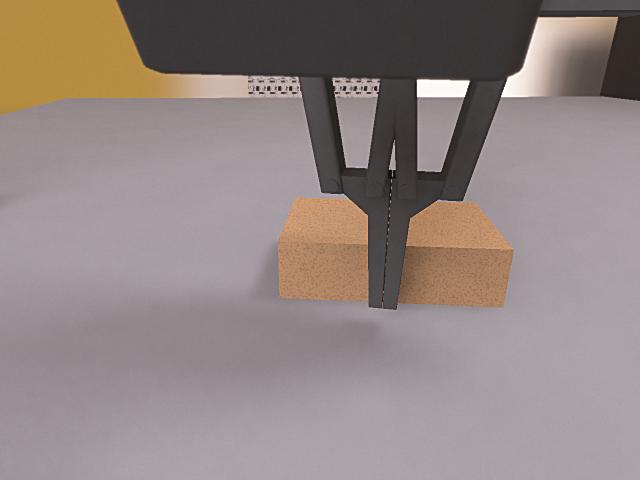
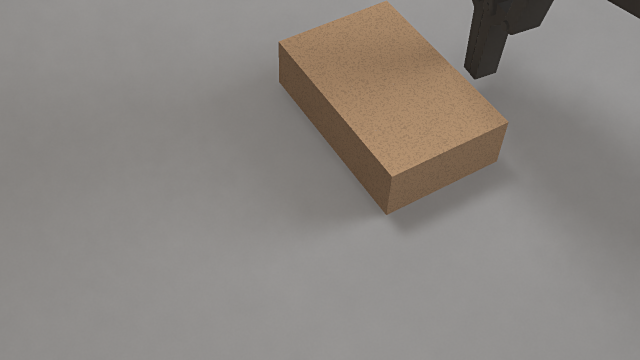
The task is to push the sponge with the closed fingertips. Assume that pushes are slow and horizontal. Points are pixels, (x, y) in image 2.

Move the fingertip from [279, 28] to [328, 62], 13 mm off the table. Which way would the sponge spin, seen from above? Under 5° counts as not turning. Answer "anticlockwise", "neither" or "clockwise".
neither
